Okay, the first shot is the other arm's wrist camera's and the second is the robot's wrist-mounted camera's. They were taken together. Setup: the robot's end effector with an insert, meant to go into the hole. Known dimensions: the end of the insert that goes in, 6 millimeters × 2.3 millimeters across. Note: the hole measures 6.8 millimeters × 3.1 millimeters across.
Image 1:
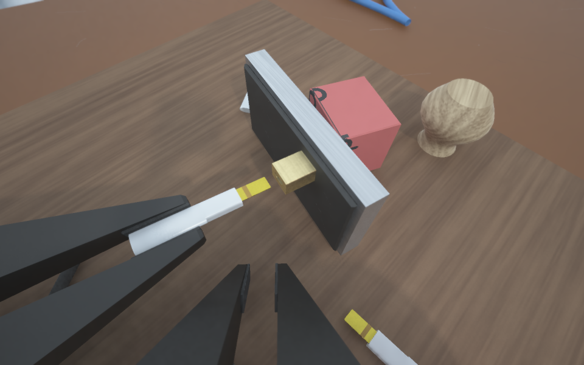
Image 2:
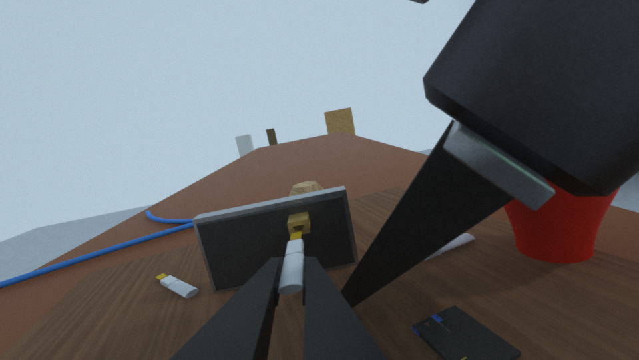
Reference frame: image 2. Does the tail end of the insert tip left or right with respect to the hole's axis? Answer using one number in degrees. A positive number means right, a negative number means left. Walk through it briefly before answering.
Tip at (296, 234)
50 mm back along its center line: (290, 282)
If it were straight, that would be at (291, 283)
The difference has a component of 0.2 px left
At about 2.56 px/mm, that's 0.2 / 2.56 = 0.1 mm
Its tail end leans asin(0.1 / 50) = 0° that way
Answer: 0

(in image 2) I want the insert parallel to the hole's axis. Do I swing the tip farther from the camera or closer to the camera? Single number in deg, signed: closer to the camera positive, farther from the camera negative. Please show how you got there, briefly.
If it were straight, the insert would be seen about 22° from end-on
It's seen about 22° from end-on
Its tail end leans 22 - 22 = 0°
Answer: 0

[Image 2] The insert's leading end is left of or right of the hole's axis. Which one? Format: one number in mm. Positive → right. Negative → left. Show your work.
Tip at (296, 234), hole at (298, 227)
Gap along the axis ≈ 4.5 mm
Pushed straight in, it lands at (296, 231)
Its miss has a component of 1.4 px left
Scale that way ≈ 1.74 px/mm
Offset = 1.4 / 1.74 = 0.8 mm
Answer: -0.8

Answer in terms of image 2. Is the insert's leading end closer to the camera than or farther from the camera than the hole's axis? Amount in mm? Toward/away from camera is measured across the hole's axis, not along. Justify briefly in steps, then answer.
Image 2: tip at (296, 234), hole at (298, 227)
Image 1: tip at (267, 183), hole at (278, 179)
Let g be the gap along the axis, d the offset away from image 2's camera, and s the offset to the right in image 2
s ≈ -0.8 mm
In image 2 it looks 3.5 mm out along the axis: 0.36 g + 0.93 d + 0.01 s = 3.5
In image 1 it looks 4.9 mm out along the axis: 0.97 g + 0.25 d - 0.06 s = 4.9
Solving: g = 4.5 mm, d = 2.0 mm
Answer: 2.0 mm farther
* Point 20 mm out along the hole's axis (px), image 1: (234, 199)
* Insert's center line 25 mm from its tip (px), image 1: (210, 209)
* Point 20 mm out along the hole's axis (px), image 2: (297, 242)
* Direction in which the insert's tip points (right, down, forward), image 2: [-0.05, -0.19, 0.98]
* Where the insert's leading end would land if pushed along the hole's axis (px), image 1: (277, 178)
